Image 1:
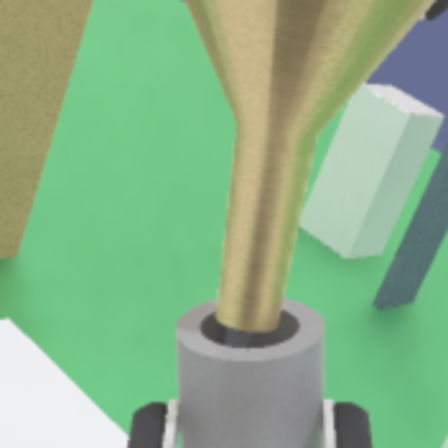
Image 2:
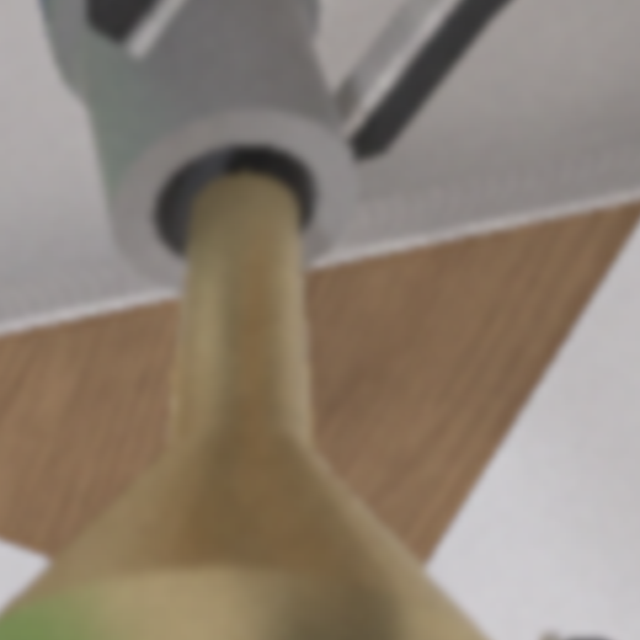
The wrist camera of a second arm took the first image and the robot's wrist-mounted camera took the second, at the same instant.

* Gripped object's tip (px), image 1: (246, 320)
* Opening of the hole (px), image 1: (249, 325)
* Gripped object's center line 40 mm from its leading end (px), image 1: (292, 30)
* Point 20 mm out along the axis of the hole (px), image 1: (247, 189)
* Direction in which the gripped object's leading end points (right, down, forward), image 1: [-0.15, 0.96, 0.25]
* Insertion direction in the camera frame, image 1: [0.02, 0.93, 0.37]
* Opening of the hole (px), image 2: (236, 207)
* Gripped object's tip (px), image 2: (245, 213)
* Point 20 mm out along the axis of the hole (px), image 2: (284, 384)
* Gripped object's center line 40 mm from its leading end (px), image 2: (236, 608)
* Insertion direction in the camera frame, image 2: [-0.20, -0.72, 0.67]
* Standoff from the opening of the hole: 0.001 m
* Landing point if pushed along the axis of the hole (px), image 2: (242, 205)
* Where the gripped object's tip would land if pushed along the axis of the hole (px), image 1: (246, 326)

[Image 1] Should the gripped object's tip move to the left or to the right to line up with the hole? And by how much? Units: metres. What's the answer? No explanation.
0.000 m

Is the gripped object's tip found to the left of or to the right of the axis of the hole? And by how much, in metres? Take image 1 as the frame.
0.000 m

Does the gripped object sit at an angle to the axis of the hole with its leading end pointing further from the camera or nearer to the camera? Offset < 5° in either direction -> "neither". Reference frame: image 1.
Nearer

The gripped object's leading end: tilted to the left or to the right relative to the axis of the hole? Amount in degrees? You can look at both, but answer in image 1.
Left, 9.6°

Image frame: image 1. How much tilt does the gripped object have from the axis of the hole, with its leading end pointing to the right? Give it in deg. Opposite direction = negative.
-9.6

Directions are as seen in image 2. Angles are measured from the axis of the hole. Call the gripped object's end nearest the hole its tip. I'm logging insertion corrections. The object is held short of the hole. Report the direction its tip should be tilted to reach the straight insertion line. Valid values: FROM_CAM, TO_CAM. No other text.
TO_CAM
